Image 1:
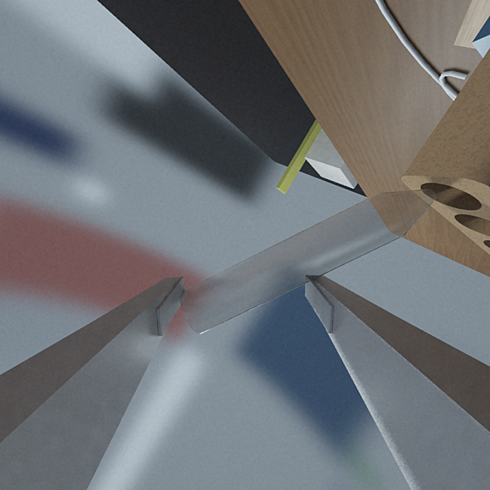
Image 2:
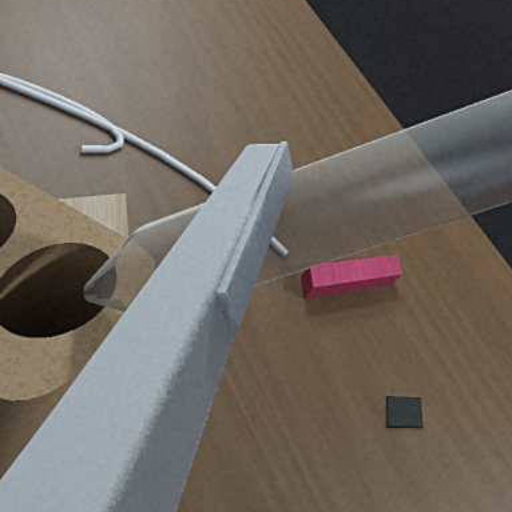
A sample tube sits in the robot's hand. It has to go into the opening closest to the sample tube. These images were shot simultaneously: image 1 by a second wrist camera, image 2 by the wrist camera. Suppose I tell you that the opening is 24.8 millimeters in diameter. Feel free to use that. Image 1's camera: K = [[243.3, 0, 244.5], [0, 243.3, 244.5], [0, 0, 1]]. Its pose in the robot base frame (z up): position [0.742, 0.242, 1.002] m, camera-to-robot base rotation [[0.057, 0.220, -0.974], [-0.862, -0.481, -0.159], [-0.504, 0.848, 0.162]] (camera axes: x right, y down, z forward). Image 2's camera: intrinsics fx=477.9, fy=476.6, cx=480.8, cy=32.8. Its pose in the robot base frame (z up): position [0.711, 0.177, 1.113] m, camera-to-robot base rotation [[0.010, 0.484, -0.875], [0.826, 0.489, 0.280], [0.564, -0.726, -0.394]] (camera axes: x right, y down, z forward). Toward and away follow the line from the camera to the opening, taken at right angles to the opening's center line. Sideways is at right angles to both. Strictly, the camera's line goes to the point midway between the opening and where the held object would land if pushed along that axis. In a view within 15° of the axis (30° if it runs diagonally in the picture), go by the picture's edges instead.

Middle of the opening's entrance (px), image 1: [448, 196]
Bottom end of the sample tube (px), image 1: [431, 194]
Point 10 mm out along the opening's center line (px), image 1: [435, 215]
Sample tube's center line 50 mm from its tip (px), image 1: [331, 243]
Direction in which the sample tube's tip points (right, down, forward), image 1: [0.89, -0.45, -0.08]
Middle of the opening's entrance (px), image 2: [58, 287]
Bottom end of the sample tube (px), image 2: [94, 290]
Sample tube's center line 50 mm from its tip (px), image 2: [254, 234]
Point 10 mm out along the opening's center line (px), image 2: [67, 266]
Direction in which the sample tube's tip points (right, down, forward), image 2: [-0.92, 0.36, 0.16]
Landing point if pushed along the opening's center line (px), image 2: [91, 296]
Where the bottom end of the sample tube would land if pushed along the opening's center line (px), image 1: [436, 187]
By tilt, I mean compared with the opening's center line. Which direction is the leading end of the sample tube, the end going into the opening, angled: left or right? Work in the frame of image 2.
left
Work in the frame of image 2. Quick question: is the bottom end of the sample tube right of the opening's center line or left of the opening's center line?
Right
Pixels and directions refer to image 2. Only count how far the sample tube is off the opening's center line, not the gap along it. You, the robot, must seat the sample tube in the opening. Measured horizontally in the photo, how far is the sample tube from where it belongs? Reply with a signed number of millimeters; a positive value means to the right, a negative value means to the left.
+8 mm
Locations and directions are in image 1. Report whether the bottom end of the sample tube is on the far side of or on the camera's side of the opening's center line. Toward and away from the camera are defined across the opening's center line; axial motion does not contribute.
Camera's side
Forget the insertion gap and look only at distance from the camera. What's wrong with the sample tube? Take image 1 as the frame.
Too close to the camera.
